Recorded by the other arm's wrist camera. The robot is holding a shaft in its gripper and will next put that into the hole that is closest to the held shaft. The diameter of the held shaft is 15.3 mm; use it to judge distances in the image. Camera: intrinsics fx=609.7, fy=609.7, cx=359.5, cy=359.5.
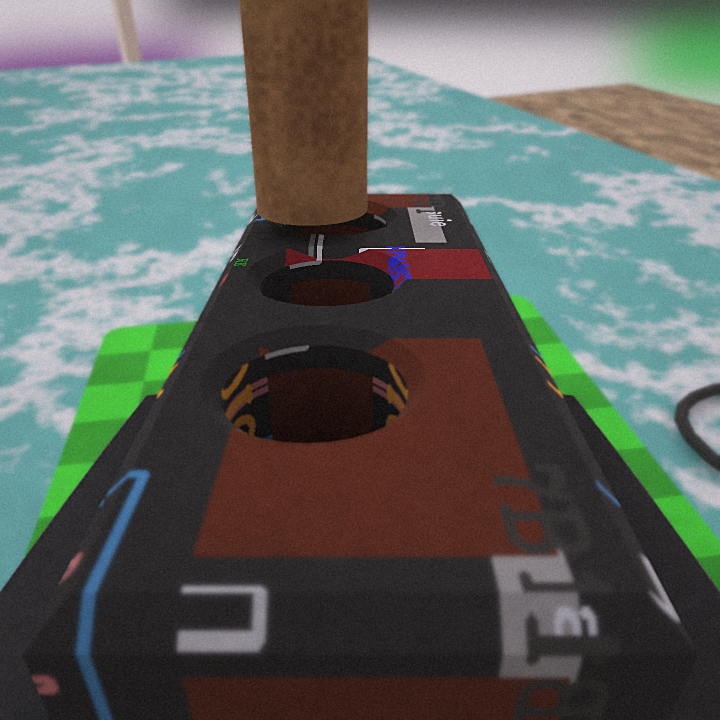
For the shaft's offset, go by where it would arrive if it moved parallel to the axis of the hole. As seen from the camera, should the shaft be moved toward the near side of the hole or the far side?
far
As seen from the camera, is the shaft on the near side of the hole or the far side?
near
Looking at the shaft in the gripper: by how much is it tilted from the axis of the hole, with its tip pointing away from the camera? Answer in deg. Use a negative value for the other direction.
0.0
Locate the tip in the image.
[312, 208]
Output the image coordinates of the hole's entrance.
[334, 214]
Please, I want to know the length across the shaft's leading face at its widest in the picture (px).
110 px
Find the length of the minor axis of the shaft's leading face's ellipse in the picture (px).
31 px
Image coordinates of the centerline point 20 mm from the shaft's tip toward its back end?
[306, 47]
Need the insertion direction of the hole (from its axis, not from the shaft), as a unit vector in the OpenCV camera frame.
[0.00, 0.87, 0.50]
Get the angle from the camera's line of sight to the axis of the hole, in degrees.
73.5°
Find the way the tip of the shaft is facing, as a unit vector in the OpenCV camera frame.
[0.00, 0.87, 0.50]
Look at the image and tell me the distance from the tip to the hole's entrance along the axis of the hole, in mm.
2.8 mm
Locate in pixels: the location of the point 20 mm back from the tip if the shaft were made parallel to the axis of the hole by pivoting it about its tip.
[306, 47]
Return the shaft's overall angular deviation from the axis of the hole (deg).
0.0°
